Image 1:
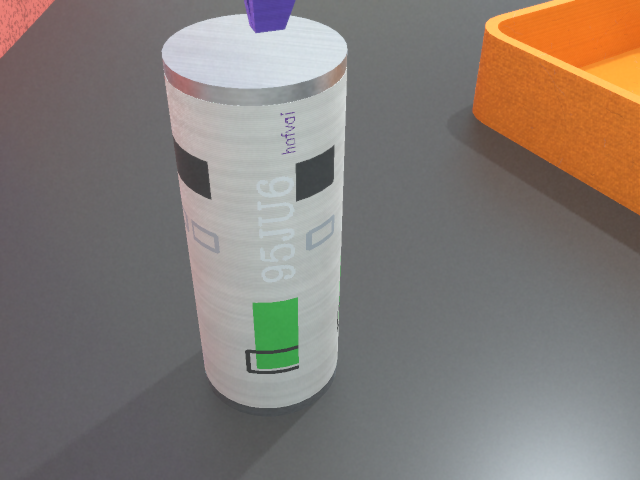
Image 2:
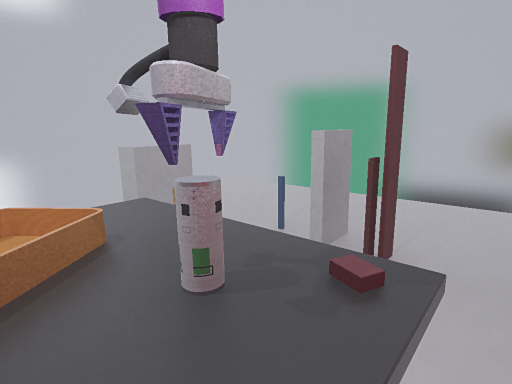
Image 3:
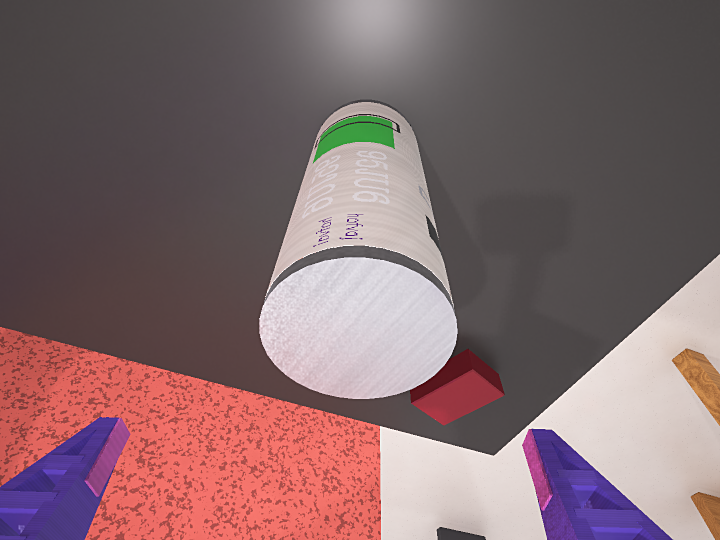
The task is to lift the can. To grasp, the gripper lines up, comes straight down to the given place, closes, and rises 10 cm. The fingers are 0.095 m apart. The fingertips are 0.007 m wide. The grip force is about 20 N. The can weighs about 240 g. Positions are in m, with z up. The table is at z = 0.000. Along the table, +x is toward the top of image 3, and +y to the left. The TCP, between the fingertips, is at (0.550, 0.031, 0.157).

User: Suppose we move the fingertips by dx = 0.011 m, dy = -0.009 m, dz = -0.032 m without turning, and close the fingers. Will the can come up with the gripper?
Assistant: Yes.

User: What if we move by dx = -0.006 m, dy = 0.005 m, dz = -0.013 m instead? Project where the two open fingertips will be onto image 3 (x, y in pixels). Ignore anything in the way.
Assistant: (138, 395) and (488, 404)
